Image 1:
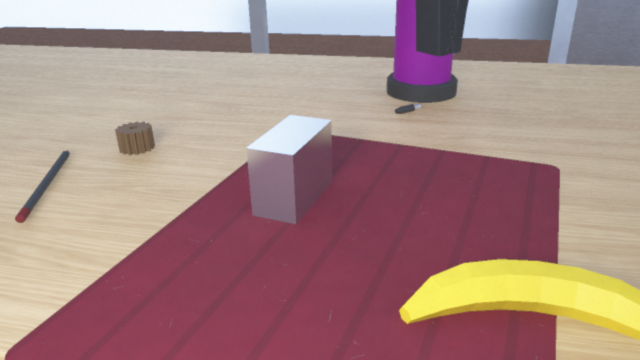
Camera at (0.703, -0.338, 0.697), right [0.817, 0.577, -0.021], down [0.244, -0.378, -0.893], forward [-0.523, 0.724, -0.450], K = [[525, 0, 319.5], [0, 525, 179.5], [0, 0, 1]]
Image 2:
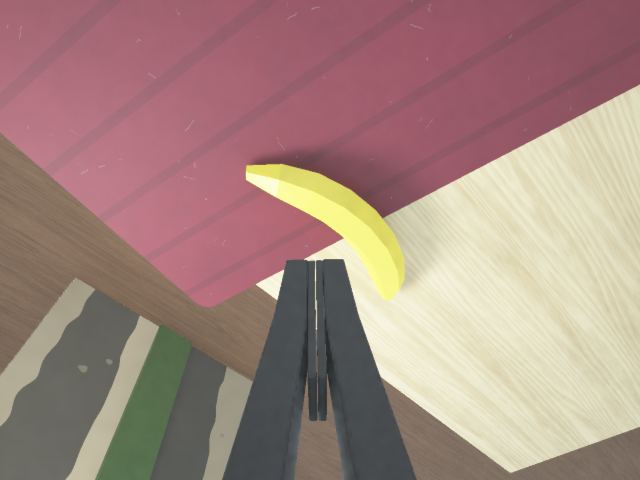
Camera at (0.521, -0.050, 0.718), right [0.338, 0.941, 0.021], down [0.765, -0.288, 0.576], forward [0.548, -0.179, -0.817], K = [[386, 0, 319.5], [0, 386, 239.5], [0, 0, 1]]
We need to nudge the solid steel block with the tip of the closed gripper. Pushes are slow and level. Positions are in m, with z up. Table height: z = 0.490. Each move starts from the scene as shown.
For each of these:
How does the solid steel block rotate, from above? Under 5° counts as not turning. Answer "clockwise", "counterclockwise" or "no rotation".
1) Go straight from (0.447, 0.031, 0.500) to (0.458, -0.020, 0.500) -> no rotation
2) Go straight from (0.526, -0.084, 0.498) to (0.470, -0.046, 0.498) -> clockwise
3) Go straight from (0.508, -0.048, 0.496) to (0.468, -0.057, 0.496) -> clockwise
